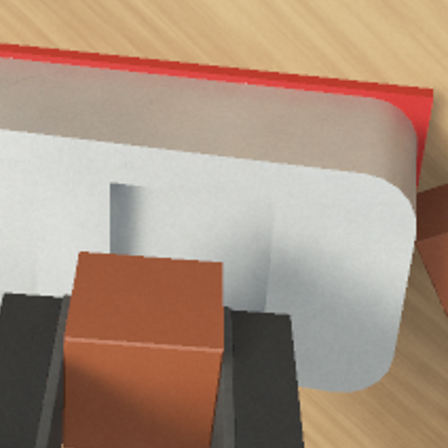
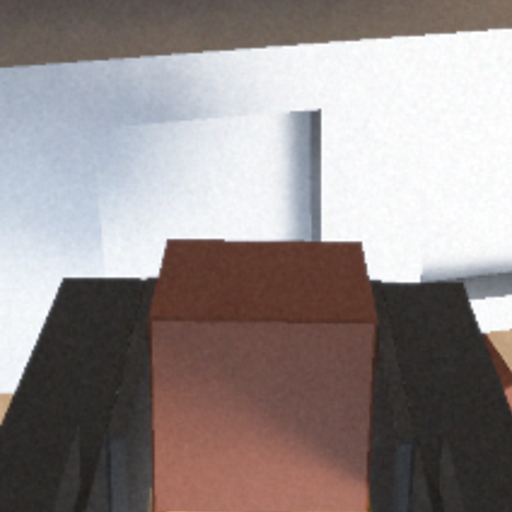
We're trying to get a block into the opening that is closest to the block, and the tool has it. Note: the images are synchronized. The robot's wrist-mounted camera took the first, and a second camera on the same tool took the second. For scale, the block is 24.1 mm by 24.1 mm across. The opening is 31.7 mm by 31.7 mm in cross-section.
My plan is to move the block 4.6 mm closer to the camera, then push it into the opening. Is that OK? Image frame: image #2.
Not yet. Tilt the block's rear end 9 deg right and 7 deg farther from the camera, pivoting on its leading end. Turn it 3 deg counterclockwise, as seen from its rear end. Then make that move, and guide it straight in.
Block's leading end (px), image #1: (146, 310)
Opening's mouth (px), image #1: (188, 264)
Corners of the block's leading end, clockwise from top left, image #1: (79, 250), (222, 261), (208, 367), (76, 357)
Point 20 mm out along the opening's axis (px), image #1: (166, 321)
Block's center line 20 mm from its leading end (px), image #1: (140, 390)
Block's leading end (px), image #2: (263, 327)
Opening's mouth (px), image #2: (213, 222)
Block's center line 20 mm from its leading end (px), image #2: (262, 407)
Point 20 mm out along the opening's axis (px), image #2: (235, 289)
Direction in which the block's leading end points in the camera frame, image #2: [-0.02, -0.33, 0.94]
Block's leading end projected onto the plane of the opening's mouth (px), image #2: (234, 245)
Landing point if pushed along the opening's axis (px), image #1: (174, 244)
